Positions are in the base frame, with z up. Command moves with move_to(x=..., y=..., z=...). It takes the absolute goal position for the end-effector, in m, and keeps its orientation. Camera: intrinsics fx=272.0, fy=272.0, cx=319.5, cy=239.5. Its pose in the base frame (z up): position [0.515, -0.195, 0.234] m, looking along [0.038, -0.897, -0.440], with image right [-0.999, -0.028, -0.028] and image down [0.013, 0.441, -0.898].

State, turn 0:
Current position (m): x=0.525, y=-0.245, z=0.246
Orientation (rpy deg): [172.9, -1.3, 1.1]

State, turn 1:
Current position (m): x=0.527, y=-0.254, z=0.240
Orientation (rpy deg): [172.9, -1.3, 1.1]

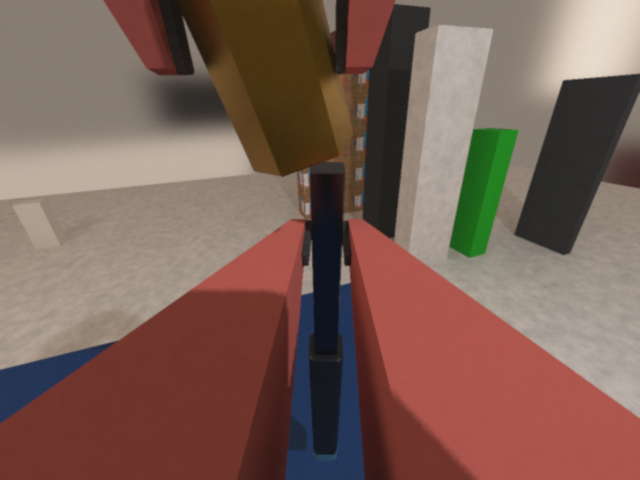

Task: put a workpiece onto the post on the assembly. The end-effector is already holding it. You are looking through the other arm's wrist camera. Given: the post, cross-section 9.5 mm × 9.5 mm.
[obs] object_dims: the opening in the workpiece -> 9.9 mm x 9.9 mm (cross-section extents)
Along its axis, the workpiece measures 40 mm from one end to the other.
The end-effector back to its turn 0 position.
move_to(x=0.525, y=-0.245, z=0.246)
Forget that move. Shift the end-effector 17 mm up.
move_to(x=0.527, y=-0.254, z=0.257)
